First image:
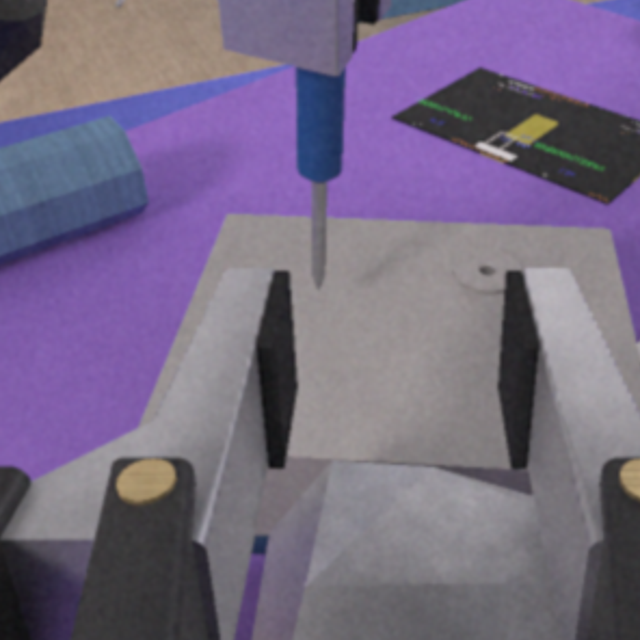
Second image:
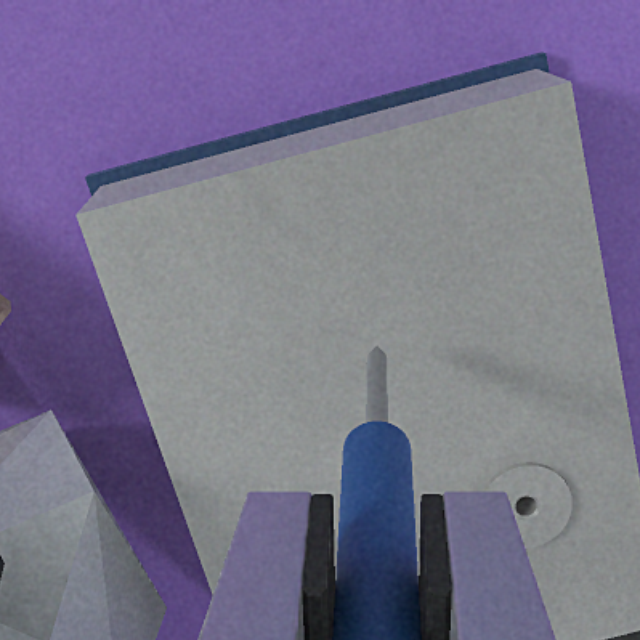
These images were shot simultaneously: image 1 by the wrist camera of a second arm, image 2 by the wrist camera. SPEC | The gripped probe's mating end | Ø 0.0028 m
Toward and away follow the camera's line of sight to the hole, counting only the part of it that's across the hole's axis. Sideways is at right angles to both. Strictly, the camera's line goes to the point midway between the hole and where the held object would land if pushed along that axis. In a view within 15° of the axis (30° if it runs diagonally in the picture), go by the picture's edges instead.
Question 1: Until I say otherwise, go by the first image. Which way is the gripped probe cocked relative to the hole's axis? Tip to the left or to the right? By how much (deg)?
4.1 degrees left

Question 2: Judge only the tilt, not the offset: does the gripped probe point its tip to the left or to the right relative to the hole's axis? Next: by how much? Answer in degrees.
4.1 degrees left

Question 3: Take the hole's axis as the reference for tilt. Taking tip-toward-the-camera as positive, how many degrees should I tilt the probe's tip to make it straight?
5.9 degrees

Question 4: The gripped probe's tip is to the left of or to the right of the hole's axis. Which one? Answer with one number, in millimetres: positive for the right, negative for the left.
-35

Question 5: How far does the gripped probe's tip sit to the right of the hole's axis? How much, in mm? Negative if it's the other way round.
-35

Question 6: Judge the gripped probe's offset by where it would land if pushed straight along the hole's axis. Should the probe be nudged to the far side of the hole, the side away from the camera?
Yes

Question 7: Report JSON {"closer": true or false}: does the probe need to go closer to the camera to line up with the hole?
{"closer": false}
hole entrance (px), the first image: [487, 269]
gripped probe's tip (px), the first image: [318, 289]
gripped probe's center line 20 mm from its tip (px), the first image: [319, 214]
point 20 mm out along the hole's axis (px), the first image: [493, 192]
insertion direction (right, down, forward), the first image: [0.00, 0.82, 0.58]
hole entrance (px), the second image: [526, 507]
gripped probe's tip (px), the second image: [377, 346]
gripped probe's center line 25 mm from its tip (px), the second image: [377, 428]
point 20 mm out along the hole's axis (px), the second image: [554, 569]
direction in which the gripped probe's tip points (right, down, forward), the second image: [0.00, -0.47, 0.88]
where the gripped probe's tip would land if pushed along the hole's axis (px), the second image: [374, 334]
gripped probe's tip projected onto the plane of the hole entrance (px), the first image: [320, 311]
